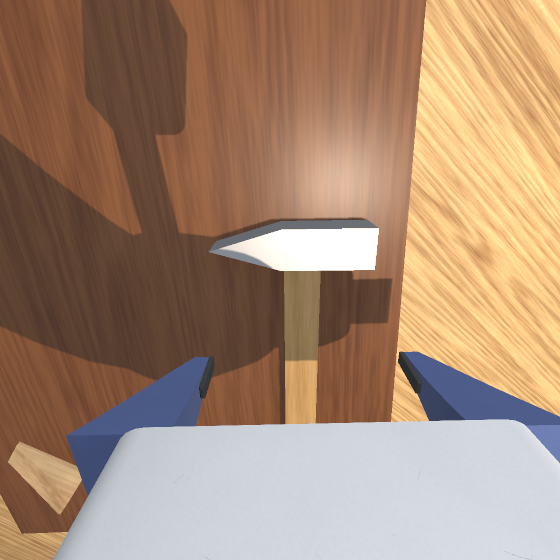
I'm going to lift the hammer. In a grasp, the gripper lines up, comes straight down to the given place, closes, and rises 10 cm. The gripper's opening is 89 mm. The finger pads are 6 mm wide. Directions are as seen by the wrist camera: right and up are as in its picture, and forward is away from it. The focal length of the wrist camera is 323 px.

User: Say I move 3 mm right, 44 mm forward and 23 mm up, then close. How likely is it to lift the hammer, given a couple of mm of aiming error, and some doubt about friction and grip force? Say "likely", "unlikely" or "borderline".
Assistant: borderline
